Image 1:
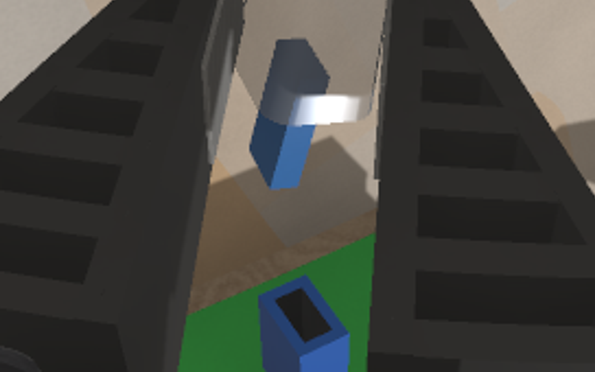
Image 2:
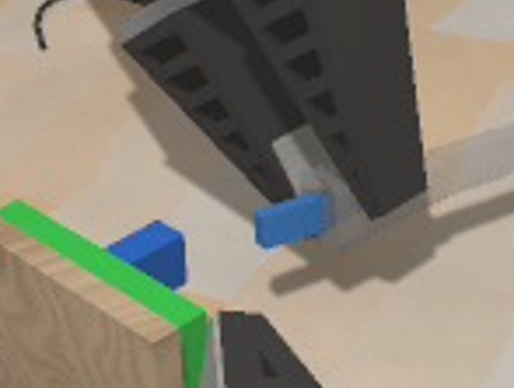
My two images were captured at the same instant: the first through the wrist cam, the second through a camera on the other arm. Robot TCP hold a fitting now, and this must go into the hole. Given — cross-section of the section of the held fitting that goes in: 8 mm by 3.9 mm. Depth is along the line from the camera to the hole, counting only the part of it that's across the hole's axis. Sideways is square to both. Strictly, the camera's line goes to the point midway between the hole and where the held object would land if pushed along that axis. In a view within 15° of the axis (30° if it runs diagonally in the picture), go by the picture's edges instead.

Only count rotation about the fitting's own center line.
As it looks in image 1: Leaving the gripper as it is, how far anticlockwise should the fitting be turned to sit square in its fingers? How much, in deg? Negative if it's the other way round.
-28

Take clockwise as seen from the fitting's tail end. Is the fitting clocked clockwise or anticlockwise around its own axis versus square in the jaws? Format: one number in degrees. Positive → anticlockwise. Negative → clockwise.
28

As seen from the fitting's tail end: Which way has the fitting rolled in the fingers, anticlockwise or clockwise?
Anticlockwise

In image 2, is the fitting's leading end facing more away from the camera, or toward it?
Toward
